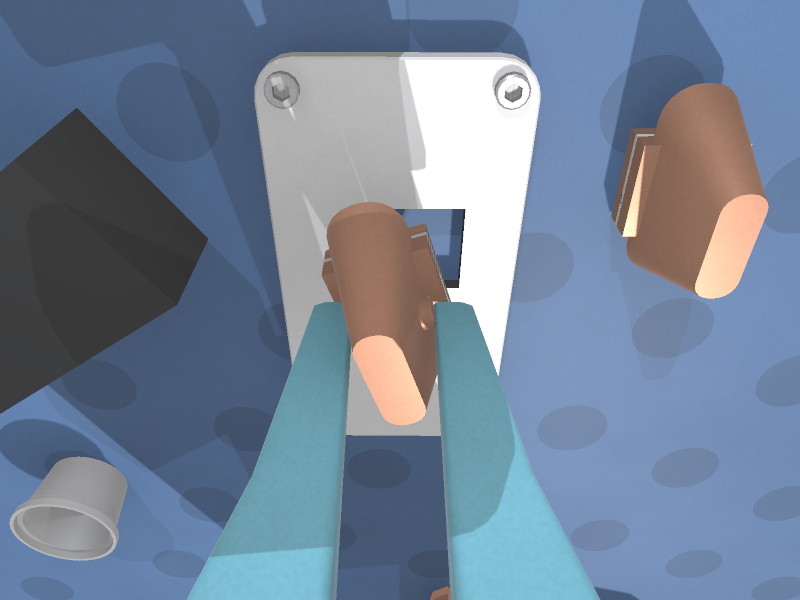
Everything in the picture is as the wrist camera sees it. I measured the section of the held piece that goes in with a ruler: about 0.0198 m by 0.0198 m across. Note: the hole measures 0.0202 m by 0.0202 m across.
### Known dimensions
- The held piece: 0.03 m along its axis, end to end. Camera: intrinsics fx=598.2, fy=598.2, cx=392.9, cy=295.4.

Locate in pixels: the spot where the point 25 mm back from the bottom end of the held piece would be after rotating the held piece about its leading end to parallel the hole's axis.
(388,363)
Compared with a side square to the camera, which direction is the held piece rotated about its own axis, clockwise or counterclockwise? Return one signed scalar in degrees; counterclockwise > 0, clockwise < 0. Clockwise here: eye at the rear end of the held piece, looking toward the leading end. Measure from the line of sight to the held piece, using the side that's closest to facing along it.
+17.6
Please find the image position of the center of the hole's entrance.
(415,250)
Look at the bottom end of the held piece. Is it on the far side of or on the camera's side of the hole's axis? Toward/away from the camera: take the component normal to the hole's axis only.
camera's side
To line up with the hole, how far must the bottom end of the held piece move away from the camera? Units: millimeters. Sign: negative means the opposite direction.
+1.8
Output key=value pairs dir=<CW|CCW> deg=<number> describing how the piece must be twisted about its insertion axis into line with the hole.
dir=CW deg=17.5
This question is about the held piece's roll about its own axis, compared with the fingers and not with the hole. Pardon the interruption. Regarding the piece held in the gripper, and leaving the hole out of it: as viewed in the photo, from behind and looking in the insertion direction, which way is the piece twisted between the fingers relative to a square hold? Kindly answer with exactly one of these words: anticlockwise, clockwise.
anticlockwise
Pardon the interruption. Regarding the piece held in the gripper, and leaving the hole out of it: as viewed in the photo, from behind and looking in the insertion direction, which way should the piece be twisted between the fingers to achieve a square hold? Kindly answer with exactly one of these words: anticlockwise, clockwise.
clockwise
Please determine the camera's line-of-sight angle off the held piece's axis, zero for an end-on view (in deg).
35.6°
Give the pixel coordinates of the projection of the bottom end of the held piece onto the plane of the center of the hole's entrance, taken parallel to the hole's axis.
(391,243)
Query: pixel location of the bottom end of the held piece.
(390,275)
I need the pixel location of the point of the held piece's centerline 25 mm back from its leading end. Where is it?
(390,363)
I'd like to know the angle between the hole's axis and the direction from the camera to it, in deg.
33.1°
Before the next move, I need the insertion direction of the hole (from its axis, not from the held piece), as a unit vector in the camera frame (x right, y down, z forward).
[0.01, -0.61, 0.79]
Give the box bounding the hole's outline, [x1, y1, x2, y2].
[367, 208, 465, 288]
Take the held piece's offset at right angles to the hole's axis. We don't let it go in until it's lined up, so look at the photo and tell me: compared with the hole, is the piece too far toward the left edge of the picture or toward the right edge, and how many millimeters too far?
Toward the left edge, 5.1 mm
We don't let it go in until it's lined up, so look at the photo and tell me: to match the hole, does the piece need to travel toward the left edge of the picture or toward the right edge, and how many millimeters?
Toward the right edge, 5.1 mm
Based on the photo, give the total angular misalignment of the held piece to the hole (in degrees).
0.8°
